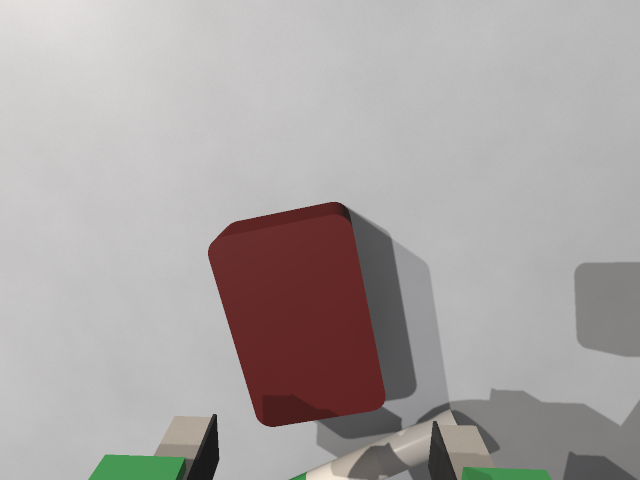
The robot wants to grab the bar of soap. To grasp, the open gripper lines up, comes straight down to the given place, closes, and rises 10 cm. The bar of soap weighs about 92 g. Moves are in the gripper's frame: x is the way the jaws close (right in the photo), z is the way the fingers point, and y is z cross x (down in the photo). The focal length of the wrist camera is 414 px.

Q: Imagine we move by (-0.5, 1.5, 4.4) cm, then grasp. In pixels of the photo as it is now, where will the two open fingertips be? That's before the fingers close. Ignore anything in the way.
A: (235, 392) and (394, 397)

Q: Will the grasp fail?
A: No.
